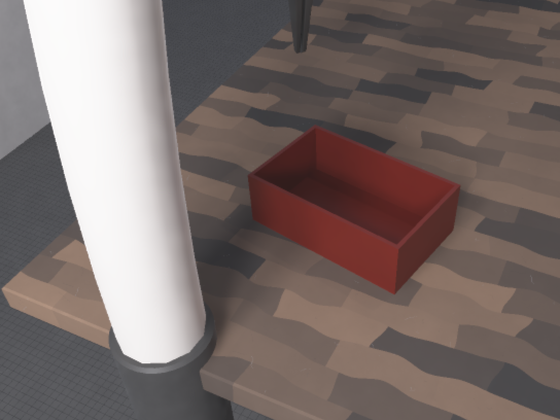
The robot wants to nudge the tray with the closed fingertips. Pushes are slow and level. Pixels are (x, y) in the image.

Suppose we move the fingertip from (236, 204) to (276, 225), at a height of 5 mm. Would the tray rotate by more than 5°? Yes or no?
Yes
